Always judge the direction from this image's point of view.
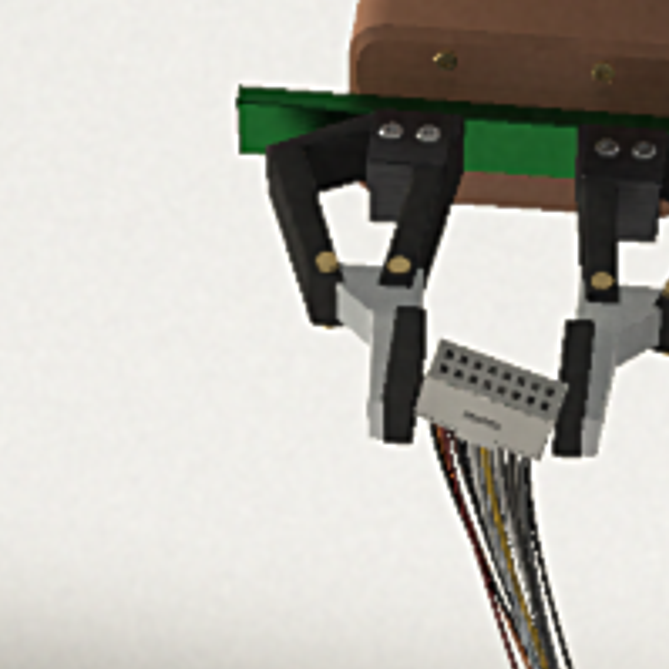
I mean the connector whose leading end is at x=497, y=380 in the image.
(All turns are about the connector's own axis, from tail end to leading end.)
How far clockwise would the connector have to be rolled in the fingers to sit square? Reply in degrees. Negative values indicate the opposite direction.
-14
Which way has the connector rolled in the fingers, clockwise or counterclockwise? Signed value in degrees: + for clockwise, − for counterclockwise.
14
